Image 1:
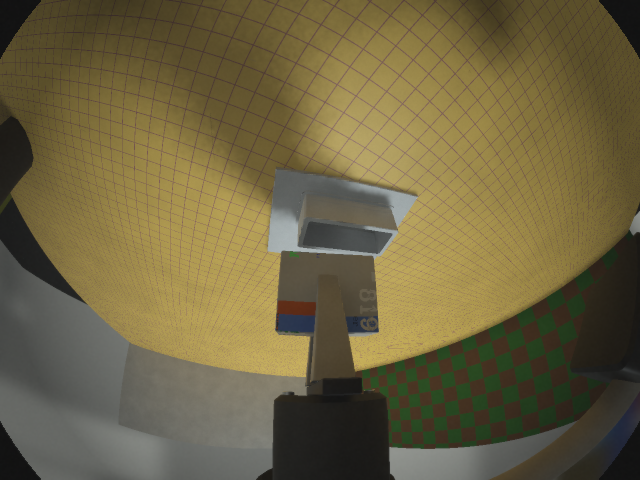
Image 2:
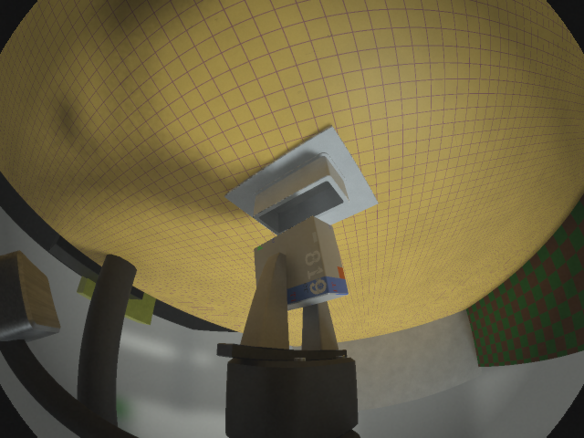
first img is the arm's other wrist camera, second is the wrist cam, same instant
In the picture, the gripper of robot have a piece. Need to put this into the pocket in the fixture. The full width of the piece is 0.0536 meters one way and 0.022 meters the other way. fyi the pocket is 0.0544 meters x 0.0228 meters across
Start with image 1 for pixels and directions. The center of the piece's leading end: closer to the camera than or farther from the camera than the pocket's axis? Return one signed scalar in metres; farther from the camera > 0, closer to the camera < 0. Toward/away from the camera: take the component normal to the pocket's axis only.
0.002
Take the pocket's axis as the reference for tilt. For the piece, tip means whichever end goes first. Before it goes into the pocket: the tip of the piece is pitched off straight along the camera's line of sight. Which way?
Toward the lens
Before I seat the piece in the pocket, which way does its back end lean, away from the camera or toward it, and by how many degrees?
Away from the camera, by 10 degrees.
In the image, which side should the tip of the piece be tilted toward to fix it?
Left
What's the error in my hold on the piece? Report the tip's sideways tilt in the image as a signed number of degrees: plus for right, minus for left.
3°
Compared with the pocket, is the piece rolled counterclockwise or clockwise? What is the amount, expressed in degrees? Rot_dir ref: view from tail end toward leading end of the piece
counterclockwise, 7 degrees
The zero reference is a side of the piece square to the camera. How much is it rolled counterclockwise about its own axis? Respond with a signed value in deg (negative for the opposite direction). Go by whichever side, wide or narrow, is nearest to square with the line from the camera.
-8
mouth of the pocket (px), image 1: [347, 239]
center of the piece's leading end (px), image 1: [326, 260]
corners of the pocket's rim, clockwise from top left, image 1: [308, 221], [393, 233], [378, 254], [302, 245]
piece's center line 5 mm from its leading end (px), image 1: [326, 268]
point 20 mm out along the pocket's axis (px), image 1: [351, 266]
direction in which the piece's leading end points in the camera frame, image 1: [0.01, -0.88, 0.47]
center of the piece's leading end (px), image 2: [291, 238]
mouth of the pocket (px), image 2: [300, 210]
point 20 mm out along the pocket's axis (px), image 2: [301, 234]
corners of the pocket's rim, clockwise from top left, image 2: [257, 217], [327, 180], [344, 202], [278, 233]
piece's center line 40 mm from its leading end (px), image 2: [299, 297]
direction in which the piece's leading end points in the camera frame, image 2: [-0.13, -0.85, 0.51]
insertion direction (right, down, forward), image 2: [-0.02, -0.77, 0.64]
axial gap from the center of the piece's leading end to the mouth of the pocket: 0.013 m
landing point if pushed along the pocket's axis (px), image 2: [290, 222]
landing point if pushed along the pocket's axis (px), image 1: [325, 243]
